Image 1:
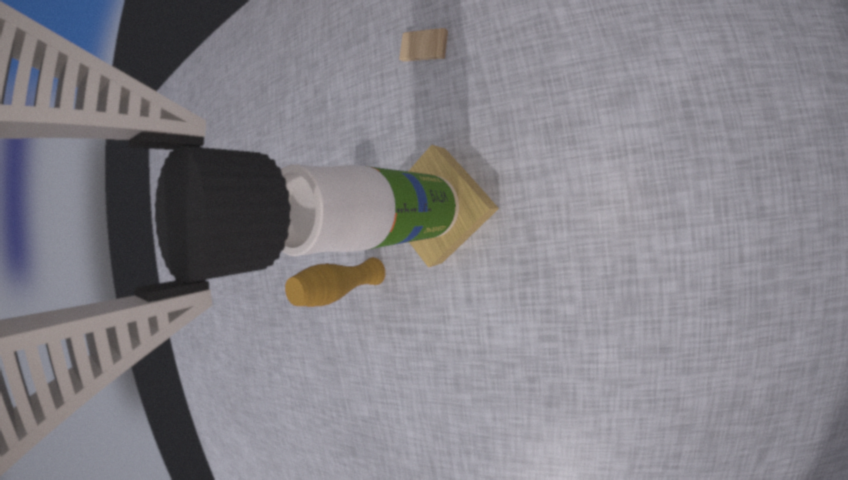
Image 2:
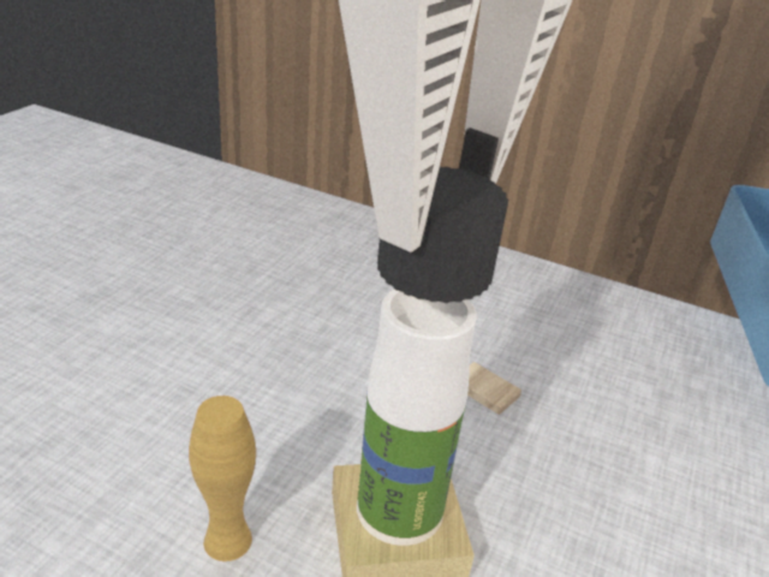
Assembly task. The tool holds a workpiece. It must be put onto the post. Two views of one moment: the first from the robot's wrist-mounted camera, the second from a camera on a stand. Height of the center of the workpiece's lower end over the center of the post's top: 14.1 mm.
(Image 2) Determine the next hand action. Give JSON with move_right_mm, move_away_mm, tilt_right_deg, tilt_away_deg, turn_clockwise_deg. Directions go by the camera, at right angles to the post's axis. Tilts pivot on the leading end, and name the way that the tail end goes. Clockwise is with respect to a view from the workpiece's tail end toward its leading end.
{"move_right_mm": 0.0, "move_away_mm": -0.2, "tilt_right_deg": 0, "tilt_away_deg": 0, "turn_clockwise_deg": 0}
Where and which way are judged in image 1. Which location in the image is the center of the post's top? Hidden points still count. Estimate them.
[289, 210]
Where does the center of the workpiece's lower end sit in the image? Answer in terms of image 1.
[254, 211]
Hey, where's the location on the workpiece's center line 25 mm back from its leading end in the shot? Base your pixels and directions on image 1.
[177, 214]
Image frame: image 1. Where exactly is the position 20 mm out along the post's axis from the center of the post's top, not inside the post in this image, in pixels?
[237, 212]
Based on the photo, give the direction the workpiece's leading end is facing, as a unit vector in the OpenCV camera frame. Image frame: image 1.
[0.49, -0.08, 0.87]
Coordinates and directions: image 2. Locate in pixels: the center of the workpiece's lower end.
[434, 269]
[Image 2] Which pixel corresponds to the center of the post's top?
[429, 308]
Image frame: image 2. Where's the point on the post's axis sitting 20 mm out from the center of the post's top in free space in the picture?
[437, 253]
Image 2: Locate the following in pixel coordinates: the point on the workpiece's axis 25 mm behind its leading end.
[446, 194]
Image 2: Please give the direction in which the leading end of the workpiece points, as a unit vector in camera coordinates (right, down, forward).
[-0.09, 0.83, 0.56]
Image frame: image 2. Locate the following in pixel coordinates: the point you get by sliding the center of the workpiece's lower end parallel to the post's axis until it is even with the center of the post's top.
[429, 307]
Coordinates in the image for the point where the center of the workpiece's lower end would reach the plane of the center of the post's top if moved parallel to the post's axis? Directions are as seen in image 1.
[289, 209]
